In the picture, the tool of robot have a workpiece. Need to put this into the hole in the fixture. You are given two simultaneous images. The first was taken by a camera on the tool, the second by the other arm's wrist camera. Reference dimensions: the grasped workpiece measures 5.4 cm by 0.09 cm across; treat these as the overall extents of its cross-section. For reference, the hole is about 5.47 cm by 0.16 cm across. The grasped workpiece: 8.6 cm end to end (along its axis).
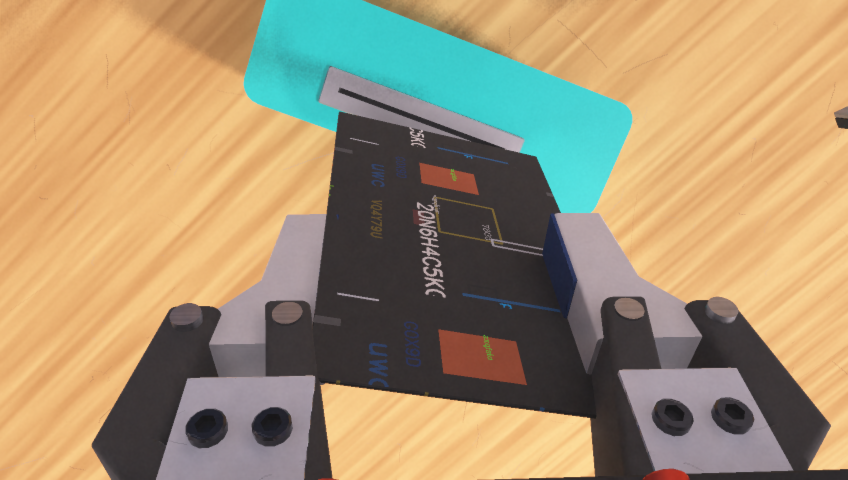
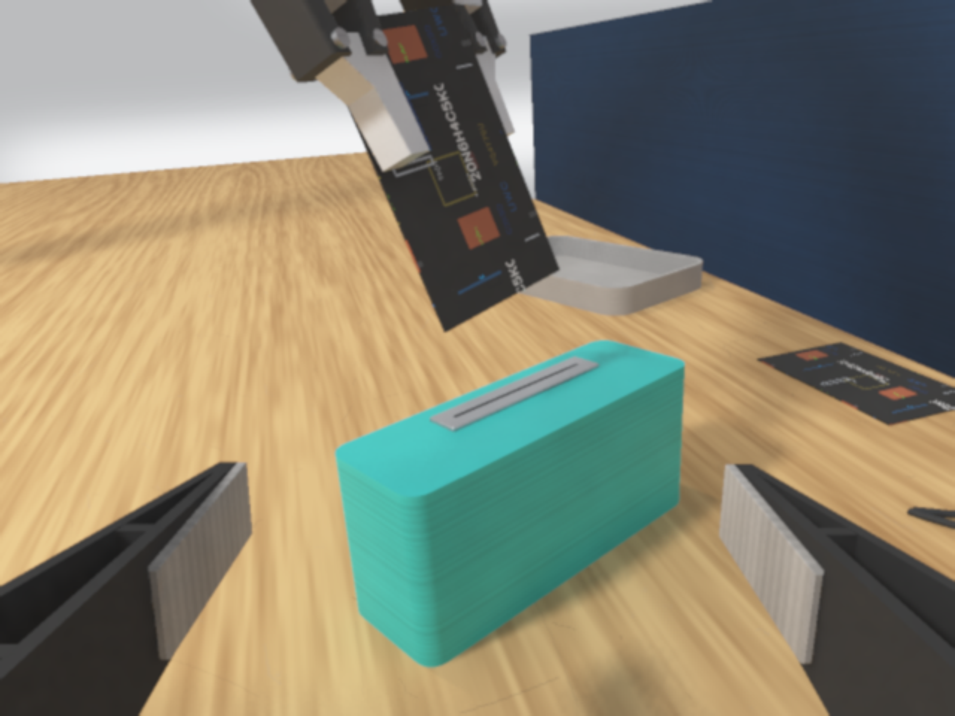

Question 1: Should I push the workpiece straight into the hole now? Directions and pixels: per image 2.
Not yet. Tilt the workpiece's rear end 19° to the right and 10° toward the viewer, pivoting on its tip. Twist it 6° clockwise, as seen from its rear end. Move the workpiece 2.8 mm to the right and 1.7 mm away from the viewer. Then push it straight in.
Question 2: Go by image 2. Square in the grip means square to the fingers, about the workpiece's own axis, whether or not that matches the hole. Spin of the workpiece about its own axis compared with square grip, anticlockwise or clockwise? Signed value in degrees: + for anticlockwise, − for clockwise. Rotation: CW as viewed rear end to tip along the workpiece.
-14
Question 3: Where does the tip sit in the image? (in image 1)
[440, 135]
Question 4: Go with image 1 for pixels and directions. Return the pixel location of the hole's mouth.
[423, 120]
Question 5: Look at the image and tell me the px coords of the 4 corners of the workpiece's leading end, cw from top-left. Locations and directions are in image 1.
[344, 112], [531, 154], [530, 157], [343, 115]
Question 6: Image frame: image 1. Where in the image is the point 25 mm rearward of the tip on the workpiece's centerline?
[450, 185]
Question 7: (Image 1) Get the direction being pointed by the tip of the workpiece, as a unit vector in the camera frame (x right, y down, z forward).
[-0.06, -0.60, 0.80]
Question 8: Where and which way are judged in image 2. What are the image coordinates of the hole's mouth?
[520, 388]
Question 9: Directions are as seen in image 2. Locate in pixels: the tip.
[506, 299]
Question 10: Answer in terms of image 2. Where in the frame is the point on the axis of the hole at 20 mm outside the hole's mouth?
[517, 328]
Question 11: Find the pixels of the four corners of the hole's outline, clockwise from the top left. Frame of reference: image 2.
[454, 415], [574, 363], [577, 365], [457, 417]
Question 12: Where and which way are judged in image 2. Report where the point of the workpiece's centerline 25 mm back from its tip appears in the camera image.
[474, 220]
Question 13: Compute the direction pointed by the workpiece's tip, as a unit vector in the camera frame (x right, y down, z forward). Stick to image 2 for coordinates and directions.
[0.38, 0.91, 0.18]
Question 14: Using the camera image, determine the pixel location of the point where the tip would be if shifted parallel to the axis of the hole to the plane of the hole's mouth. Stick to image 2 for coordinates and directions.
[511, 391]
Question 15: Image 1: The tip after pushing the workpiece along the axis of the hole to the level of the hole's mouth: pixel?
[432, 126]
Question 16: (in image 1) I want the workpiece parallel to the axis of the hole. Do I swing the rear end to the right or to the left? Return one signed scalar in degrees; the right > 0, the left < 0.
0
